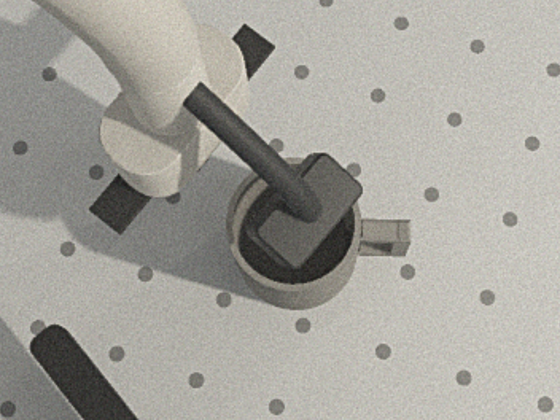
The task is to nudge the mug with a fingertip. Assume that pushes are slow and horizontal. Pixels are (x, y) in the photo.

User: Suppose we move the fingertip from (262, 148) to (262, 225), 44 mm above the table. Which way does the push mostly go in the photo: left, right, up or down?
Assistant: down

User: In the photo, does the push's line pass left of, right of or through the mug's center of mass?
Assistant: Left of it

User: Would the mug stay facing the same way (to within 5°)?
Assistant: No.
